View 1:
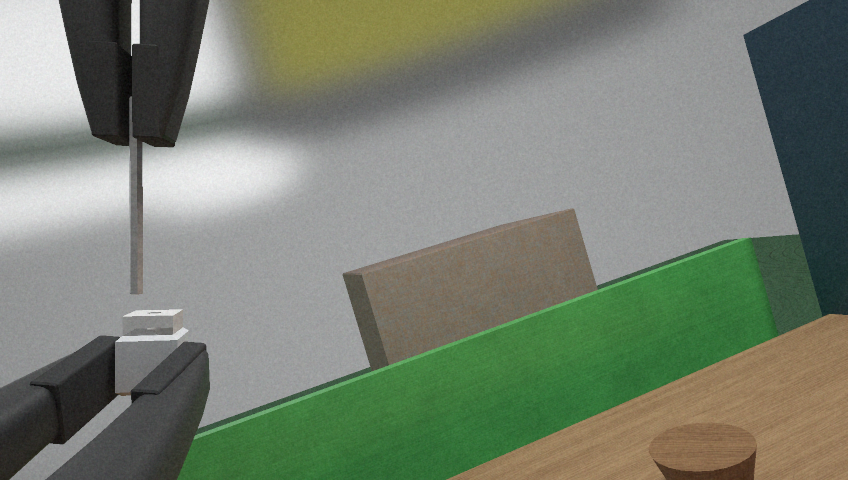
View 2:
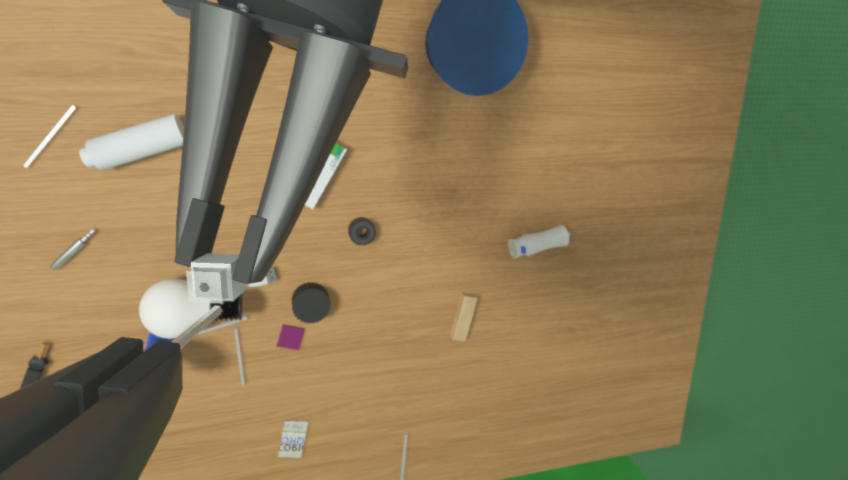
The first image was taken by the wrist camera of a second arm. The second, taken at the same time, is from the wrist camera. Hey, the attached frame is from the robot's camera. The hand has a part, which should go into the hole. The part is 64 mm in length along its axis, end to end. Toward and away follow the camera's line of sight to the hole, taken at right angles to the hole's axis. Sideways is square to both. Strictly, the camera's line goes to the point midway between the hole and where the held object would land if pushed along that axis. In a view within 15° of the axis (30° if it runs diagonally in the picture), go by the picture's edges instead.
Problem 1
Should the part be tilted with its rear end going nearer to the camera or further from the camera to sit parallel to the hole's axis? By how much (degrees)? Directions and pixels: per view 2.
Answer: 0 degrees

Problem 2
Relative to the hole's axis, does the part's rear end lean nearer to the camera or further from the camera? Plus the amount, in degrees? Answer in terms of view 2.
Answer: 0 degrees

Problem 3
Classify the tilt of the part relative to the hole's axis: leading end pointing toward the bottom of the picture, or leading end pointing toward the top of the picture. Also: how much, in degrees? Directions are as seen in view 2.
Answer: 0 degrees

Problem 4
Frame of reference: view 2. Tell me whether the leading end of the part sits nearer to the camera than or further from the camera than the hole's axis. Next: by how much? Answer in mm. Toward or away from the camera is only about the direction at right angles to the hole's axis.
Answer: Nearer, 1.0 mm

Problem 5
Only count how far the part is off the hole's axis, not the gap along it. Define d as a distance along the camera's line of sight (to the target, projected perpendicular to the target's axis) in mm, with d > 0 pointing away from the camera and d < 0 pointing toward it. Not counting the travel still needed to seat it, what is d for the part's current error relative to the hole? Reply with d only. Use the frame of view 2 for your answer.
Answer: -1.0
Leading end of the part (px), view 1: x=136, y=293
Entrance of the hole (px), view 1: x=154, y=312
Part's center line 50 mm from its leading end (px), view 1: x=135, y=140
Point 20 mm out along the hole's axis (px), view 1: x=154, y=249
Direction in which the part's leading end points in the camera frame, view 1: [-0.01, 1.00, 0.02]
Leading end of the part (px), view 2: x=217, y=309
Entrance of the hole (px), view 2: x=204, y=287
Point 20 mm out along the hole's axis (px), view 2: x=180, y=304
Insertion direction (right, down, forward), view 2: [0.04, -0.24, 0.97]
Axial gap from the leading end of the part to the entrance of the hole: 5.3 mm
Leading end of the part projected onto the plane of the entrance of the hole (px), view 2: x=223, y=305
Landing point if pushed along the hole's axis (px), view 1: x=136, y=310

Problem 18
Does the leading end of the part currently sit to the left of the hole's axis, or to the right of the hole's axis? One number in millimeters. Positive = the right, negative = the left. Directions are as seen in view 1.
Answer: -5.1

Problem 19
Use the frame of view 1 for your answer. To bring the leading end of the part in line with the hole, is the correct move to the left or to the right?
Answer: Right

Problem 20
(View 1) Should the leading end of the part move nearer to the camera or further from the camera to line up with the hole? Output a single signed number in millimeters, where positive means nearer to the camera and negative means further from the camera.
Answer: 9.2

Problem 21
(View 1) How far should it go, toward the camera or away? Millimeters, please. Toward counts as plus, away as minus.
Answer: +9.2 mm
